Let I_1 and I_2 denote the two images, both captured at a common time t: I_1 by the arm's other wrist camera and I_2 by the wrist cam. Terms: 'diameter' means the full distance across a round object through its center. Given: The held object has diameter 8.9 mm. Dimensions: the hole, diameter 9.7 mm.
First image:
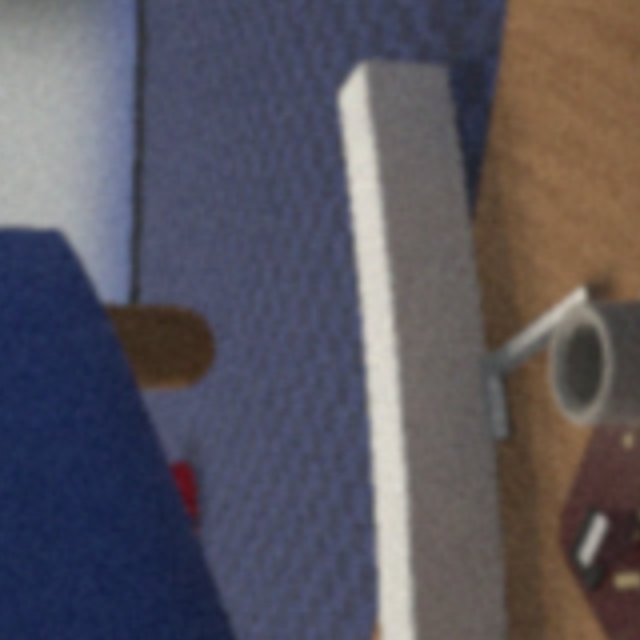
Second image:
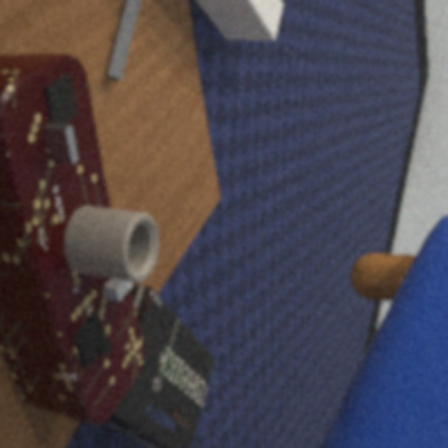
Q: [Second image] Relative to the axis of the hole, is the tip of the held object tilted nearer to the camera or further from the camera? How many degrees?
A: nearer, 2°

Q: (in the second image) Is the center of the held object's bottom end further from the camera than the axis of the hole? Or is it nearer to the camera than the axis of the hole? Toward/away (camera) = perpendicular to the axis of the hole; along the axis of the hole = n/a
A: further

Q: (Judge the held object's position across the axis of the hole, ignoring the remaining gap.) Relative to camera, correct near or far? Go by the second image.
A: Near
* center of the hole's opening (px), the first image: x=578, y=363
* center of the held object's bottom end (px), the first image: x=215, y=348
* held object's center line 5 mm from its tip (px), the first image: x=168, y=347
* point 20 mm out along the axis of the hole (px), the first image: x=426, y=365
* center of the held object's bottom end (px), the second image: x=351, y=275
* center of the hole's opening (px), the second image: x=142, y=248
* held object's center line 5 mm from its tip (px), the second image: x=377, y=277
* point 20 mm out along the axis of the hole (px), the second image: x=230, y=260
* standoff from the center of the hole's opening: 44.1 mm
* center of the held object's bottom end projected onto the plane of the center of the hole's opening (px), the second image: x=147, y=248
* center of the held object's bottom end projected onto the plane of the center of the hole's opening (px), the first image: x=575, y=348

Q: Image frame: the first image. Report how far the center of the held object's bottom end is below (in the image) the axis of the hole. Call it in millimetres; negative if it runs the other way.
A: -1.7
